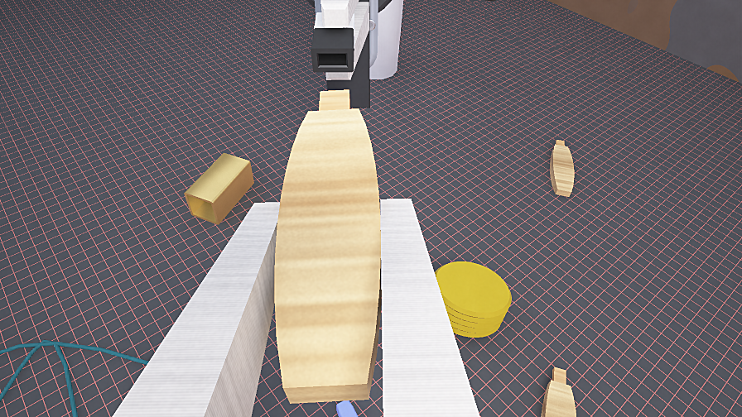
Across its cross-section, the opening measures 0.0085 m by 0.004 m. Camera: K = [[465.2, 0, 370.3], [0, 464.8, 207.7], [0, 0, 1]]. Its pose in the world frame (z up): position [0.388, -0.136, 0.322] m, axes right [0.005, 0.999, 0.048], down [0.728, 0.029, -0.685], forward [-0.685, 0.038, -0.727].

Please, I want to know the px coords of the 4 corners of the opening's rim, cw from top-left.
[318, 54], [345, 54], [346, 66], [319, 66]
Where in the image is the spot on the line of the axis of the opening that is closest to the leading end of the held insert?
[329, 94]
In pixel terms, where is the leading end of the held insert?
[335, 95]
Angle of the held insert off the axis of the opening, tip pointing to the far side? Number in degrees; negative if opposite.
1
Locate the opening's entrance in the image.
[332, 60]
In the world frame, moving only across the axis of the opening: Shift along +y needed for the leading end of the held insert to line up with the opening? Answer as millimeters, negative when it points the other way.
-1.7
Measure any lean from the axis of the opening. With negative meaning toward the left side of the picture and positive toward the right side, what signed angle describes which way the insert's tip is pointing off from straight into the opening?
-2°
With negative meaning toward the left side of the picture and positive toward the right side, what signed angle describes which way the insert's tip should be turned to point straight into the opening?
+2°
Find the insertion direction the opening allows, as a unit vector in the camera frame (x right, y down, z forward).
[0.00, -0.75, 0.66]
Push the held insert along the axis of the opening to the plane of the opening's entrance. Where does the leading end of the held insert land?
[338, 61]
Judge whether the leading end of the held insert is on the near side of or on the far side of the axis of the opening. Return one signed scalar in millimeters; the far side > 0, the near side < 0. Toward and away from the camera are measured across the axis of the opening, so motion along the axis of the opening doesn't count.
0.1
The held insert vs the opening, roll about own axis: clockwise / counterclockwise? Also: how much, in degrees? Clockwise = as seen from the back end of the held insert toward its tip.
2° counterclockwise
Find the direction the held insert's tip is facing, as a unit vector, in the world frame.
[-1.00, -0.03, 0.01]
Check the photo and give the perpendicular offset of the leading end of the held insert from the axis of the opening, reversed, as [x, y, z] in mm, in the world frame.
[0.0, -1.7, 0.2]
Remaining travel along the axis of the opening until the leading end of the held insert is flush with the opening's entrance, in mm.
18.2 mm
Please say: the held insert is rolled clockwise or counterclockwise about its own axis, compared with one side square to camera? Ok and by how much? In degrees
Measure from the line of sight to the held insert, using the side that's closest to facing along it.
7° counterclockwise
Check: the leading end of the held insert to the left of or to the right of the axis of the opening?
right
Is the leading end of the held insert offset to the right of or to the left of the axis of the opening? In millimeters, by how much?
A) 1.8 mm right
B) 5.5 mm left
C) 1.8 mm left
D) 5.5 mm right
A
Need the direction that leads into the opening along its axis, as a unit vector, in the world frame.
[-1.00, 0.00, 0.03]
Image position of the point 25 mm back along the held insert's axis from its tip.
[333, 152]
